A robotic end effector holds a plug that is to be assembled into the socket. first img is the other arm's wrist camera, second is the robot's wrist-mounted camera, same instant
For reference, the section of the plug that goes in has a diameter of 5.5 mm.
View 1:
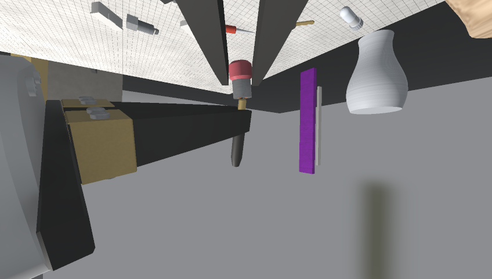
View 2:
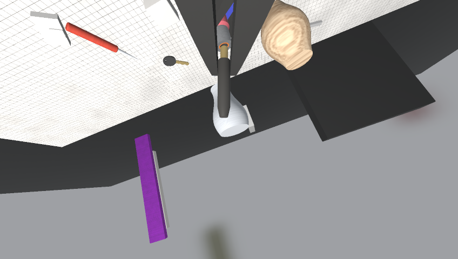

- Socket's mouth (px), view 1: [242, 97]
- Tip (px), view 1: [242, 98]
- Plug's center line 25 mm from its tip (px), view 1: [239, 132]
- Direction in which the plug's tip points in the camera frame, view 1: [0.11, -0.94, -0.33]
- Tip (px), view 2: [224, 46]
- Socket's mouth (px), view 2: [224, 46]
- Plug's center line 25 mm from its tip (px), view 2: [223, 79]
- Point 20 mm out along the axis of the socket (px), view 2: [231, 70]
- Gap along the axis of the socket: 1 mm
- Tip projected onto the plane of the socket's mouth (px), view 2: [223, 46]
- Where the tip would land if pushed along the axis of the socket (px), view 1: [242, 97]

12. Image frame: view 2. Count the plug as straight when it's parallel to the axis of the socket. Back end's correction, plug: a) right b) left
a

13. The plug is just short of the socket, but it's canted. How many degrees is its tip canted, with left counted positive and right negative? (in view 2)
-15.4°

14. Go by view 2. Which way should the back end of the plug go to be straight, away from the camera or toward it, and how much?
Away from the camera, 2.9 degrees.

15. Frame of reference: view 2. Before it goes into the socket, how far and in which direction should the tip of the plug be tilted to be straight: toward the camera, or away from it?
2.9° toward the camera

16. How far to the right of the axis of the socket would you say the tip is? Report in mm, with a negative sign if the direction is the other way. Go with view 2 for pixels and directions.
0

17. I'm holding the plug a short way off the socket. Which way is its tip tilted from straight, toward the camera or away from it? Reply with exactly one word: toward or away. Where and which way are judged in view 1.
toward

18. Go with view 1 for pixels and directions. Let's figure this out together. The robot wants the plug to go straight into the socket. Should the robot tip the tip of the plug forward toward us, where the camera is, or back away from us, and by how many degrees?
Back away from us, 11.3 degrees.
